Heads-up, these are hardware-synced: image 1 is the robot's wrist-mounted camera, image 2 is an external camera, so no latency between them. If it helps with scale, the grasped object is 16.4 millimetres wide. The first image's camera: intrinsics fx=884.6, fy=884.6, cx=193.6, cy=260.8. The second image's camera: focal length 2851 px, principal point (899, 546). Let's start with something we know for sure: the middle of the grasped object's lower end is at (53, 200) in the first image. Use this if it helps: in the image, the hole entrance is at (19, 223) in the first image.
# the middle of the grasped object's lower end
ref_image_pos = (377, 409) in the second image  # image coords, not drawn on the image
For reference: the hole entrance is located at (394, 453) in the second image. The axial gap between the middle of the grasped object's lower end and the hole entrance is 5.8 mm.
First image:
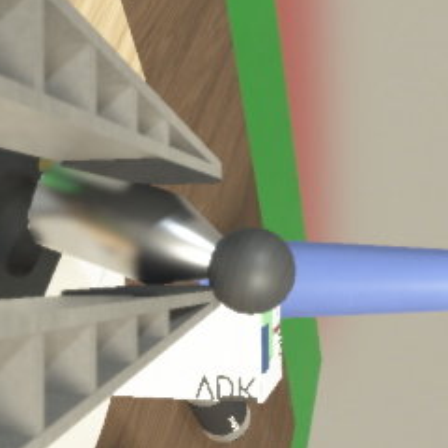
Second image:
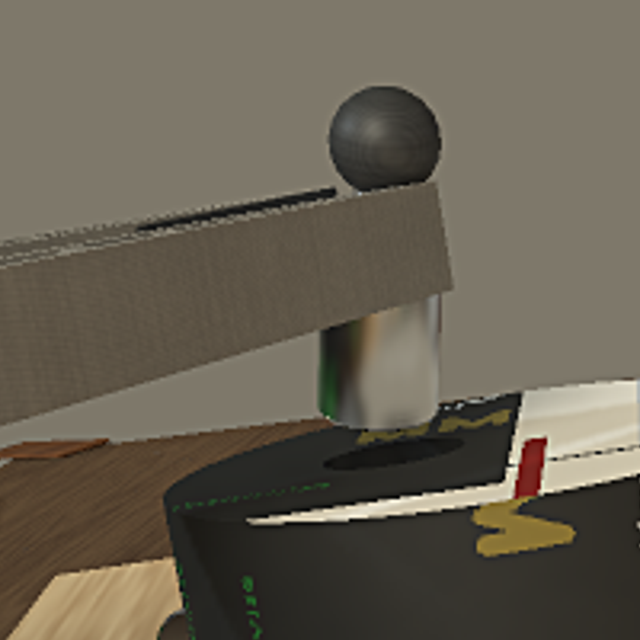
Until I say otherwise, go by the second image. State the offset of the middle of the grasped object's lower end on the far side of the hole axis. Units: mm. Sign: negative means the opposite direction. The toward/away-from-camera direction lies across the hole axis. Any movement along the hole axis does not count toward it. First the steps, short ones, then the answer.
The second image: leading end at (377, 409), hole at (394, 453)
The first image: leading end at (53, 200), hole at (19, 223)
Let g be the gap along the axis, d the offset away from the second image's camera, and s the offset to the right in the second image
s ≈ -1.2 mm
In the second image it looks 6.4 mm out along the axis: 0.99 g + 0.16 d = 6.4
In the first image it looks -4.0 mm across the axis (down is positive): -0.76 d + 0.65 s = -4.0
Solving: g = 5.8 mm, d = 4.2 mm
So: 4.2

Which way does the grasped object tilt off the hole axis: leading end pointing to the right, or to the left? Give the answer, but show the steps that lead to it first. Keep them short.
Leading end at (377, 409)
30 mm back along its center line: (383, 203)
If it were straight, that would be at (340, 192)
The difference has a component of 40.7 px to the right
At about 7.54 px/mm, that's 40.7 / 7.54 = 5.4 mm
Its rear end leans asin(5.4 / 30) = 10° that way, so its leading end points to the left
So: Left

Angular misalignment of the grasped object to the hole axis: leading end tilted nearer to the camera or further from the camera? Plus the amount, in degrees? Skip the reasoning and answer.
Further, 16°
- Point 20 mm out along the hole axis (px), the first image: (124, 222)
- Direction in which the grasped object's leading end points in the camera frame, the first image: [-0.90, -0.32, 0.30]
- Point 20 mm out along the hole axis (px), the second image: (369, 309)
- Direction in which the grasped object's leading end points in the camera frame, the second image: [-0.11, 0.90, 0.43]
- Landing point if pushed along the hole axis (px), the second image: (384, 450)
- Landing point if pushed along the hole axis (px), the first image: (23, 201)

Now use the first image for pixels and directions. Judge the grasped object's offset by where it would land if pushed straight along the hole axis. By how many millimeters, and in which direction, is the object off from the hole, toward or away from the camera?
1.9 mm away from the camera

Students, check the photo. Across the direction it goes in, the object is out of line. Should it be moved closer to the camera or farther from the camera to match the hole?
Closer
